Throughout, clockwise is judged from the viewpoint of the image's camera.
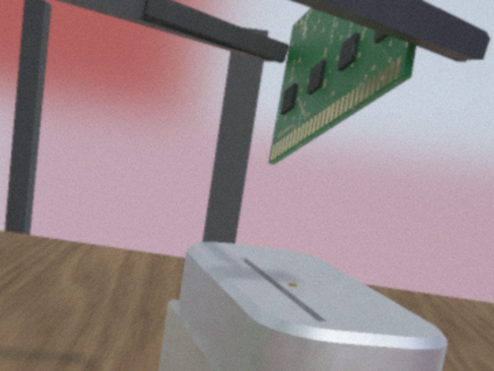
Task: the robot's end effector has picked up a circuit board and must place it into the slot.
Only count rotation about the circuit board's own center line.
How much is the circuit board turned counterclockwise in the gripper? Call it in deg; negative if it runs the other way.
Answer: +11
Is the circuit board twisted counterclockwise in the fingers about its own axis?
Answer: Yes
